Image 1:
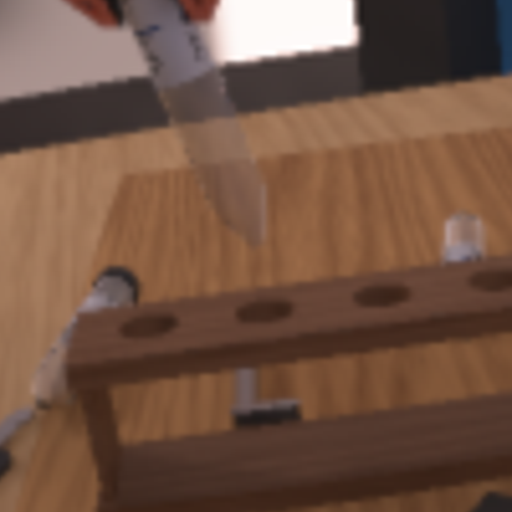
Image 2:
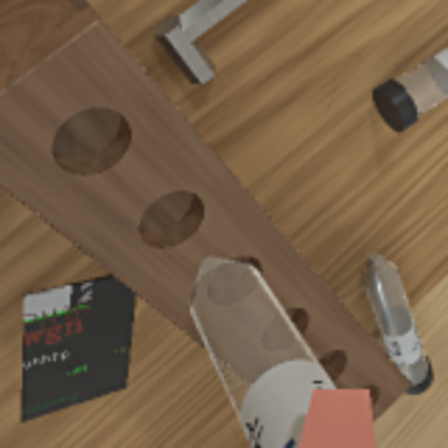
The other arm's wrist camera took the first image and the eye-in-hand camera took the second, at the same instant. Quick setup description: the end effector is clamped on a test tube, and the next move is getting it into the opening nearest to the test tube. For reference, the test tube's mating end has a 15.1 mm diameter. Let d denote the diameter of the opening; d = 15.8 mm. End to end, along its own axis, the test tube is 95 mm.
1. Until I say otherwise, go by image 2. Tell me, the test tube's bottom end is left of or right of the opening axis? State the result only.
Right
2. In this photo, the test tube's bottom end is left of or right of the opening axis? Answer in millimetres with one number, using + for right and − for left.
1.2
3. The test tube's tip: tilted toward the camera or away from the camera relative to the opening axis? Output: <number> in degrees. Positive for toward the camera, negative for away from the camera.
-15
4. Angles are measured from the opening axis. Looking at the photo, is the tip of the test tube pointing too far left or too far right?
It's pointing too far right.
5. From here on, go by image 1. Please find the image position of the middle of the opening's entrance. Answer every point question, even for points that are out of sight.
(265, 310)
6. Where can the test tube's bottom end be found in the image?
(257, 244)
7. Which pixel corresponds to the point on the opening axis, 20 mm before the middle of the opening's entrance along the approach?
(255, 237)
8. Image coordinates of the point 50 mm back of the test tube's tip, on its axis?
(180, 63)
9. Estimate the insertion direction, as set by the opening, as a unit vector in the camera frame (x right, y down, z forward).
[0.10, 0.93, 0.35]
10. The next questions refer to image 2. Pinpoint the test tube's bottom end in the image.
(209, 264)
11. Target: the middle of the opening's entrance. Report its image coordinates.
(172, 220)
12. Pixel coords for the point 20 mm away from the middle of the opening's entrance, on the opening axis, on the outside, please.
(208, 273)
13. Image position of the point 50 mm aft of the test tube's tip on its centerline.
(294, 415)
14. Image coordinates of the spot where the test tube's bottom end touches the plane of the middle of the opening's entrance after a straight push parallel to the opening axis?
(177, 217)
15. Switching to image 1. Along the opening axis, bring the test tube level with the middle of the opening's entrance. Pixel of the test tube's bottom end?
(267, 308)
